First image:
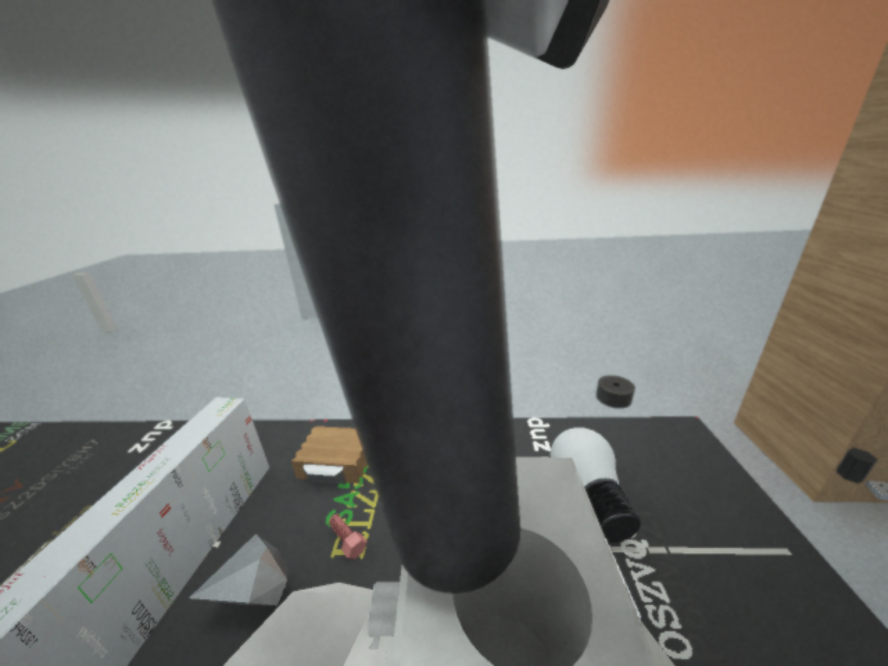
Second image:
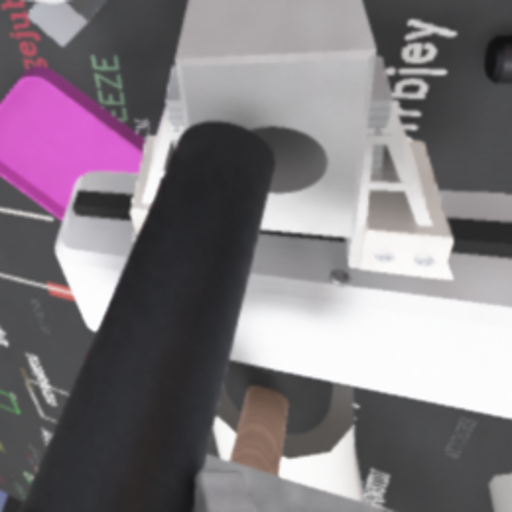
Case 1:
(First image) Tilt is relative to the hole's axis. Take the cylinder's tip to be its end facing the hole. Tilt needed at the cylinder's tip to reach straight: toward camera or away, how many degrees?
Toward, 2.6°
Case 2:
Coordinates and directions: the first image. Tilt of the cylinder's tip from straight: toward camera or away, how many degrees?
Away, 2.6°
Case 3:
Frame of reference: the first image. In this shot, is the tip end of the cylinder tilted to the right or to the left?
It's tilted to the right.
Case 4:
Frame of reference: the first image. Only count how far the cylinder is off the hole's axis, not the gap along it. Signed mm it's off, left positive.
10.8 mm
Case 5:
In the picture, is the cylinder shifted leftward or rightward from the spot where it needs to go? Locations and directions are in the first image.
It's shifted leftward.
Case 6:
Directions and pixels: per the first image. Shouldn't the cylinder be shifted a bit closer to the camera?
Yes
